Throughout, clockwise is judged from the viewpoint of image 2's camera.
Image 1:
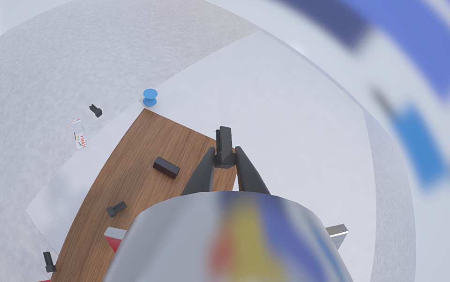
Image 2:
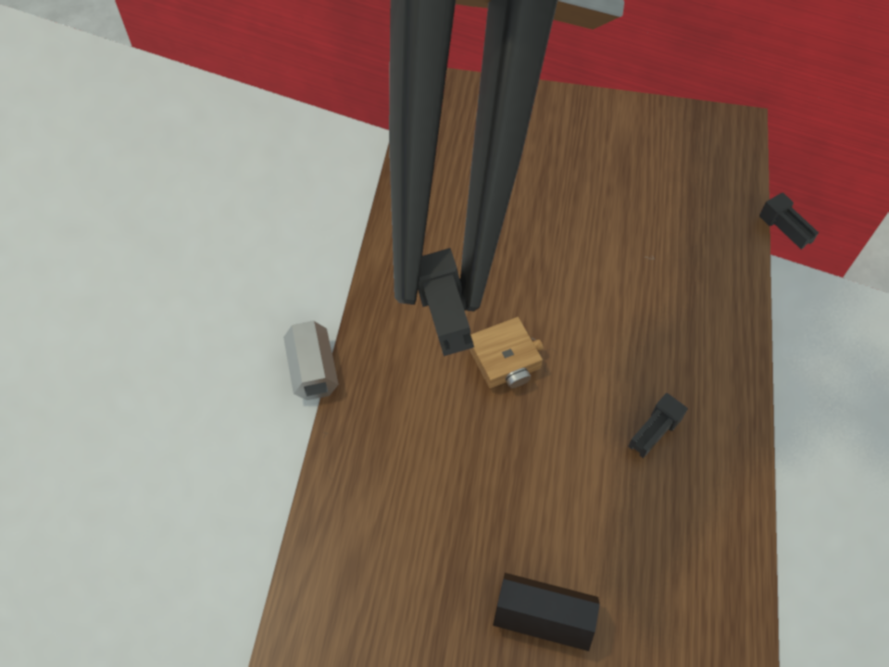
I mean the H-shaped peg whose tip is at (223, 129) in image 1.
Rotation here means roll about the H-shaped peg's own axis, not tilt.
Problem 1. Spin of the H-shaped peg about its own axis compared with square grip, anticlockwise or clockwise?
Anticlockwise
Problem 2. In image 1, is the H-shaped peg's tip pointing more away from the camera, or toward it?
Away
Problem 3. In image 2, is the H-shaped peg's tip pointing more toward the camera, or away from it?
Toward
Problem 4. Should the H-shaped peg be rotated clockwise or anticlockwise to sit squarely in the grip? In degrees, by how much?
29° clockwise
